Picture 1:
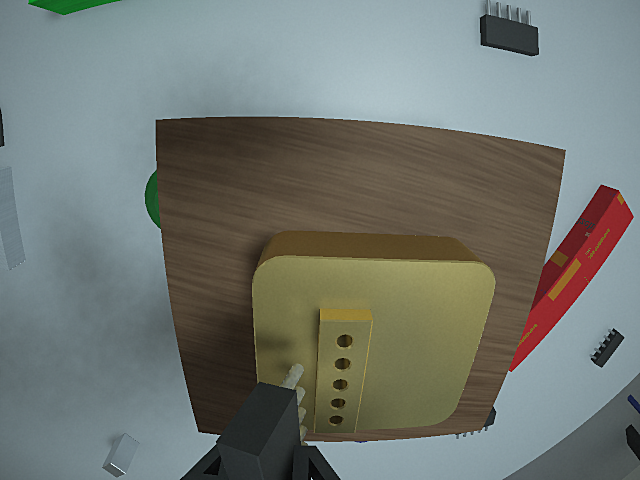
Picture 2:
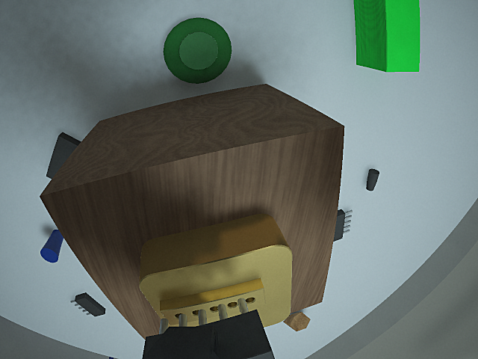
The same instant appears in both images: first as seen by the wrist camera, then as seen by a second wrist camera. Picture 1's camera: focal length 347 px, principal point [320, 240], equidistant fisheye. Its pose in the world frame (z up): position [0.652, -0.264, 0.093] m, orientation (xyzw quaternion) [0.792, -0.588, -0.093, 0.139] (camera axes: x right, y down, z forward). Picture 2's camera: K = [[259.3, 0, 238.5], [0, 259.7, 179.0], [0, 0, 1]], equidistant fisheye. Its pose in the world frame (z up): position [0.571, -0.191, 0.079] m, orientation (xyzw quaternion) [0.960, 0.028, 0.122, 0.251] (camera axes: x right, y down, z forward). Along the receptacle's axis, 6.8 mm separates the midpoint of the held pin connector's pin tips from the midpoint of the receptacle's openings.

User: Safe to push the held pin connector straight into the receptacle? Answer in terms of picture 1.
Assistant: No. Tilt the held pin connector's tail end 19° right, pivoting on its leading end. Twist it 4° clockwise, as seen from its tail end. Move the held pin connector 11 mm right and 3 mm closer to the camera. Then slide it straight in.
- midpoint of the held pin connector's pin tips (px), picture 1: [301, 410]
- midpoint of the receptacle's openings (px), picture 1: [340, 385]
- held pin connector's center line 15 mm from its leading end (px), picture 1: [280, 449]
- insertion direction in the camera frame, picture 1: [-0.02, -0.33, 0.94]
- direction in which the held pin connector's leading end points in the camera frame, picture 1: [0.30, -0.30, 0.90]
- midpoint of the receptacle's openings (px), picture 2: [214, 309]
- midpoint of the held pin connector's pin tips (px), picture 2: [202, 312]
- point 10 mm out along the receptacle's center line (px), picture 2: [218, 328]
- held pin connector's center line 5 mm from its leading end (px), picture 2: [202, 320]
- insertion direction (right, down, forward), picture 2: [-0.22, -0.49, 0.84]
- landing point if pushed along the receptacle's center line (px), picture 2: [200, 298]
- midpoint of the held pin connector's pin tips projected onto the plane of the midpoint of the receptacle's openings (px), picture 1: [301, 394]
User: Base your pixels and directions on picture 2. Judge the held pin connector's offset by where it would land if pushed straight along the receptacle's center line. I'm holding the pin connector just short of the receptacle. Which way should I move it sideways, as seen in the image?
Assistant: Right.
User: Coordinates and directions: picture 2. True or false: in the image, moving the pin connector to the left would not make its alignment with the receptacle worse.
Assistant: False
